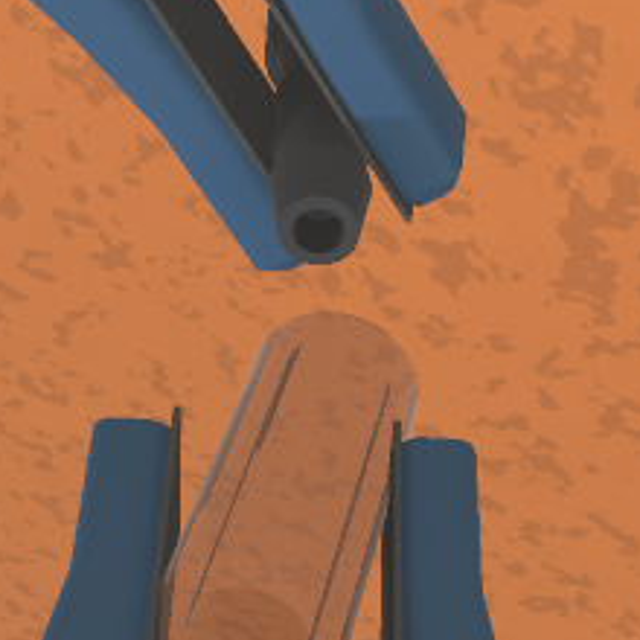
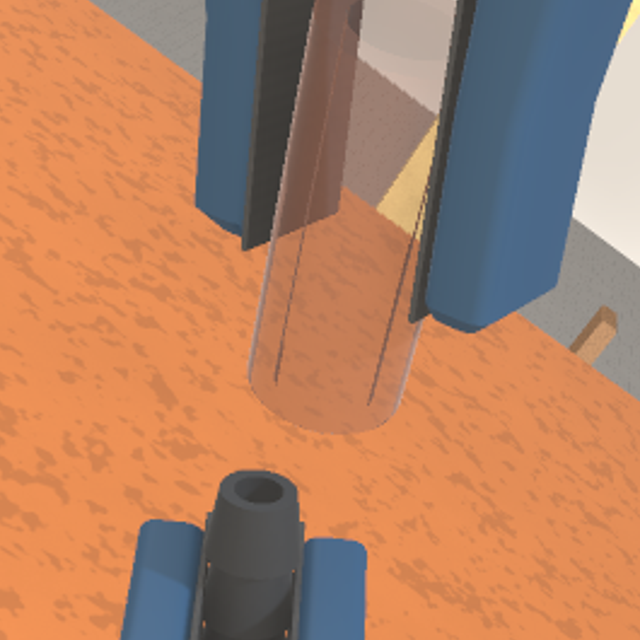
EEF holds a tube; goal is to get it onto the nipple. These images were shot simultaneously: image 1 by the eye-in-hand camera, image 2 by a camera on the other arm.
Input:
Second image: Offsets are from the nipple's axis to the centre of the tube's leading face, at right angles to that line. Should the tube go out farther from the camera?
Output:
No

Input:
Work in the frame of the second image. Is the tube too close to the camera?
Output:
No.

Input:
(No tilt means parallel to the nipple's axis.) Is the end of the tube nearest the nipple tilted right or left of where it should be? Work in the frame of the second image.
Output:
left

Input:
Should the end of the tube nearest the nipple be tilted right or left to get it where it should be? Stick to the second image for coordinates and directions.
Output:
right

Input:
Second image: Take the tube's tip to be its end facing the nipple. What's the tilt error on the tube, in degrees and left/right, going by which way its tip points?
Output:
5° left

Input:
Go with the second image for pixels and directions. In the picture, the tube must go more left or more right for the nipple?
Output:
More left

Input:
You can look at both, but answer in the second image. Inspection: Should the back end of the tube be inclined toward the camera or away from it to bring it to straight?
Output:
The back end should be inclined 11° away from the camera.

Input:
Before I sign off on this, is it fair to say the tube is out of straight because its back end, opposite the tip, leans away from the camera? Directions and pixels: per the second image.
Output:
No
